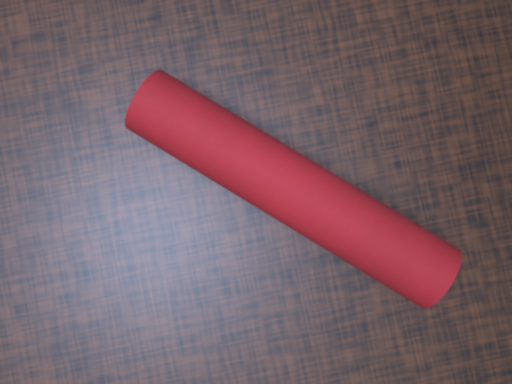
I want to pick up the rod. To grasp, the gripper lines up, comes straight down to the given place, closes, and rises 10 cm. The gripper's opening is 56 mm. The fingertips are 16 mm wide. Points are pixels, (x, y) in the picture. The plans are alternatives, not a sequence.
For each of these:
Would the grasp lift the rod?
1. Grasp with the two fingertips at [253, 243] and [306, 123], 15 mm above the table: Yes.
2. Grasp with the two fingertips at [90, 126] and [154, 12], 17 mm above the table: No.
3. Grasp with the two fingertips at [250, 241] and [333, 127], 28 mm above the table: No.
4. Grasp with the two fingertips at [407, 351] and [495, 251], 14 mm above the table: No.
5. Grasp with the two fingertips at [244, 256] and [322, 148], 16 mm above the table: Yes.
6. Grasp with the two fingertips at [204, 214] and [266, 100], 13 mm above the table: Yes.
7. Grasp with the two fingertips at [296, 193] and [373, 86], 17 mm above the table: No.
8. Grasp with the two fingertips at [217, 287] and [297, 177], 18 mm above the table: No.
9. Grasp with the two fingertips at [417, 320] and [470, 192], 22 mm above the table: No.
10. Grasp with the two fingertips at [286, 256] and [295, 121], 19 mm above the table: No.
